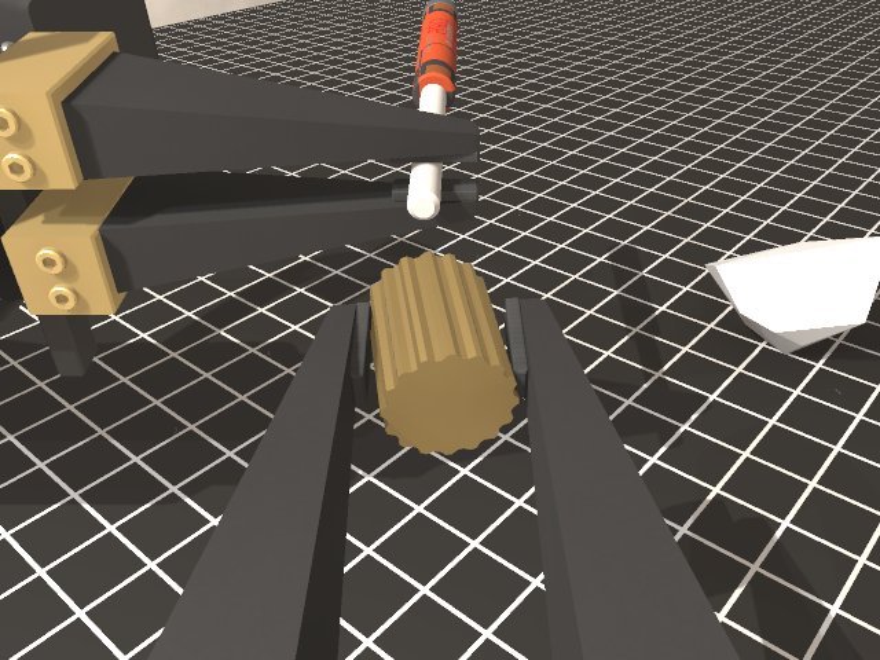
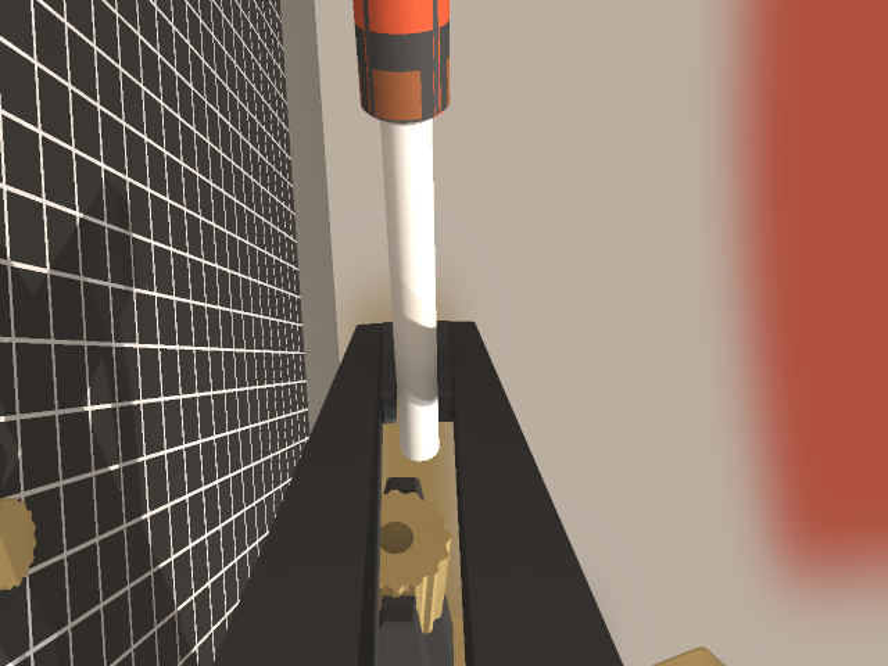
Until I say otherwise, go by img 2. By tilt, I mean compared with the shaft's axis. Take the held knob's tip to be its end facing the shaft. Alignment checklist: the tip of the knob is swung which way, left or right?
right
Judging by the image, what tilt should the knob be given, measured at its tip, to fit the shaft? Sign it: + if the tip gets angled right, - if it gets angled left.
-3°
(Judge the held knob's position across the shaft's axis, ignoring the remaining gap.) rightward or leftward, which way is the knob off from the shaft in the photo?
leftward
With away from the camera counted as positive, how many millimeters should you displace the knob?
-1.7 mm
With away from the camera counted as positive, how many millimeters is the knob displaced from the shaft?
1.7 mm
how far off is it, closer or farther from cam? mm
farther, 1.7 mm
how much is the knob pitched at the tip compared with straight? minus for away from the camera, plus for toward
+10°
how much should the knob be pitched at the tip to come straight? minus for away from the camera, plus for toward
-10°
